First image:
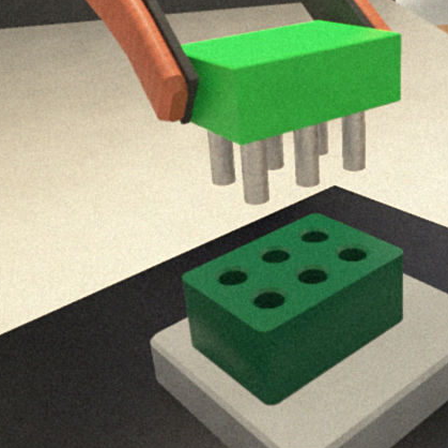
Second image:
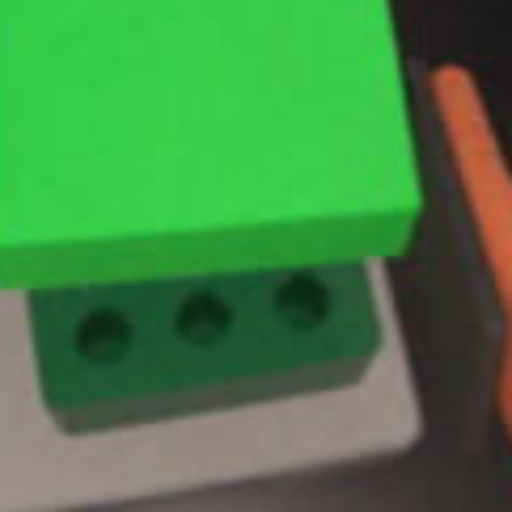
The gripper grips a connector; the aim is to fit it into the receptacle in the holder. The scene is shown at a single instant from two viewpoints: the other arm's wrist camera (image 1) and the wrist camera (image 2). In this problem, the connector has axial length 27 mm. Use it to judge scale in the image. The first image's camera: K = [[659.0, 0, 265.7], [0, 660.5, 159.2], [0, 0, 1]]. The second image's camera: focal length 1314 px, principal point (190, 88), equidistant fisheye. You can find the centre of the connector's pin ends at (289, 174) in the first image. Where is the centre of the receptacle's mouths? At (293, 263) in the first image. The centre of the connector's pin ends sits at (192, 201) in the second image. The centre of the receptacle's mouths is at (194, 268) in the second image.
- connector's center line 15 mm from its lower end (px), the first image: (286, 102)
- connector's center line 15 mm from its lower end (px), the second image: (189, 146)
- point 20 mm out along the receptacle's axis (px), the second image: (195, 211)
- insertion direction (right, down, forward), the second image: [0.00, 0.43, 0.90]
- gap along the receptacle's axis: 21 mm
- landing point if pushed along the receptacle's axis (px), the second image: (192, 263)
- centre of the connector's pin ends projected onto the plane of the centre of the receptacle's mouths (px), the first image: (296, 264)

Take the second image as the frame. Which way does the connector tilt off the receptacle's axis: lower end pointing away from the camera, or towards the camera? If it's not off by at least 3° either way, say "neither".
neither

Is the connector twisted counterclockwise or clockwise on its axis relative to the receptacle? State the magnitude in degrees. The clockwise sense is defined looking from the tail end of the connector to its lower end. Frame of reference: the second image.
5° clockwise

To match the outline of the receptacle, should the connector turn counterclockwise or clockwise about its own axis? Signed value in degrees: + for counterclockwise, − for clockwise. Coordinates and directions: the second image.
5

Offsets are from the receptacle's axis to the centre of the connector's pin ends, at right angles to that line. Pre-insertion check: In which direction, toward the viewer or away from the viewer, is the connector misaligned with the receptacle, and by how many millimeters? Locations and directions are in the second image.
Away from the viewer, 1 mm

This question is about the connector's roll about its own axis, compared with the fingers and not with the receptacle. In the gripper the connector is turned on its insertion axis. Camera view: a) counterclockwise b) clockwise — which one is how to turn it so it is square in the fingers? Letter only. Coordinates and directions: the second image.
b

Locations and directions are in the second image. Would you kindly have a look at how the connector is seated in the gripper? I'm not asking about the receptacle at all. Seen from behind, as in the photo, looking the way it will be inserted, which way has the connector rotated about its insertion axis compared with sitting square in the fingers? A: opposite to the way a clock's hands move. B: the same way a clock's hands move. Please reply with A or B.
A

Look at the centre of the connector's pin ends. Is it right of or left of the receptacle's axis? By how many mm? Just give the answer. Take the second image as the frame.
0 mm
